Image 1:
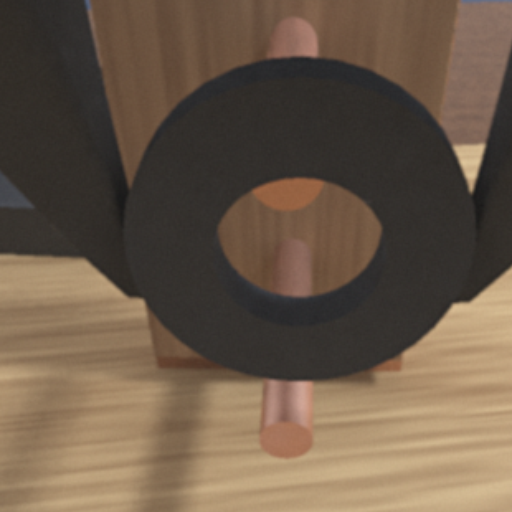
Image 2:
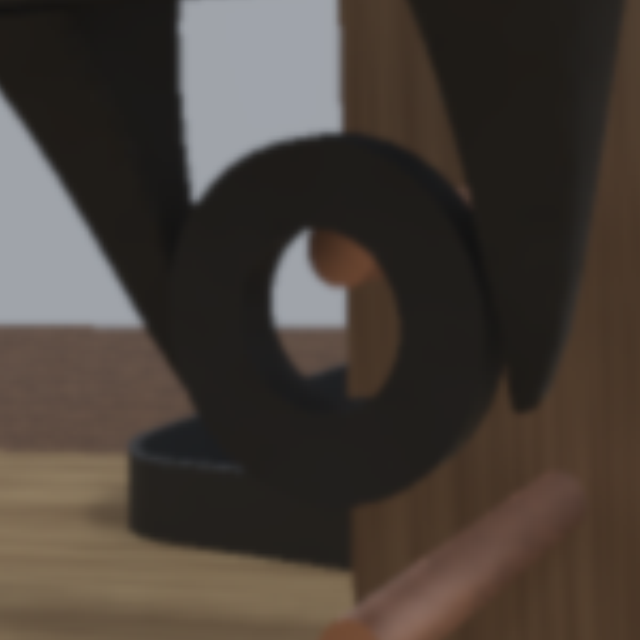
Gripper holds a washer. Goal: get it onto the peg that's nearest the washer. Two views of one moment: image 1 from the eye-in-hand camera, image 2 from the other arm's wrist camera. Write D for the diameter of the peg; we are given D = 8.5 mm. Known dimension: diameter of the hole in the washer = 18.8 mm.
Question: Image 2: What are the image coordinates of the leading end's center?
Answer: [347, 308]
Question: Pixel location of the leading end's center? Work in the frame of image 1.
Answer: [299, 230]
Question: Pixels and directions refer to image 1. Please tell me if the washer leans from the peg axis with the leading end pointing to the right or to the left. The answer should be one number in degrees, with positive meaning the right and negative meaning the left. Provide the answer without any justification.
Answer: -0.6
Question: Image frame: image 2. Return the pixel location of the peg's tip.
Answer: [339, 248]
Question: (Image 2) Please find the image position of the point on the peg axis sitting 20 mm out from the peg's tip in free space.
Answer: [224, 274]
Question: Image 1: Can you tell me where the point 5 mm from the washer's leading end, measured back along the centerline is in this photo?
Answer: [299, 255]
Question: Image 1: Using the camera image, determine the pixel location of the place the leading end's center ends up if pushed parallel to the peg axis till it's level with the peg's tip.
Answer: [299, 225]
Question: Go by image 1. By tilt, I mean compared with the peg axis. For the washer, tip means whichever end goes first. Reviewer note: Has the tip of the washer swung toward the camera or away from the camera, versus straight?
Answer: The tip has swung 3.5° toward the camera.
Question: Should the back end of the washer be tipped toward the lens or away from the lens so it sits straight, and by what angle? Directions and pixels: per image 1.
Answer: Toward the lens, 3.5°
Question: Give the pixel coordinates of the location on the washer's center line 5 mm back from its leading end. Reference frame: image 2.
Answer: [322, 319]
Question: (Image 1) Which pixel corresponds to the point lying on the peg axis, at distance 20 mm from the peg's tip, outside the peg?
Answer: [280, 270]
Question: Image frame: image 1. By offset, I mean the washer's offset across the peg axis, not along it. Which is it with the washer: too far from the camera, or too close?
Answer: Too far from the camera, 6.1 mm.
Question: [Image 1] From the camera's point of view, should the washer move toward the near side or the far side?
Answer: Toward the near side.
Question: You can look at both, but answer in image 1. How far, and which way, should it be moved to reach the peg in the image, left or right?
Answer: 1.8 mm left
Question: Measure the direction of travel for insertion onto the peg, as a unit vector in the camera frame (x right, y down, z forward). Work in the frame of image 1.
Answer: [0.01, -0.66, 0.75]
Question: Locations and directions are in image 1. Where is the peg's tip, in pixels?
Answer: [285, 174]
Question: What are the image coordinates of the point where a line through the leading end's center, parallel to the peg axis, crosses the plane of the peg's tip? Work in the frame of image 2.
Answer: [354, 306]
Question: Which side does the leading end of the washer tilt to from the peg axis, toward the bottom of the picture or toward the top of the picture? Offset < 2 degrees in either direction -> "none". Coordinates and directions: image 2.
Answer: up
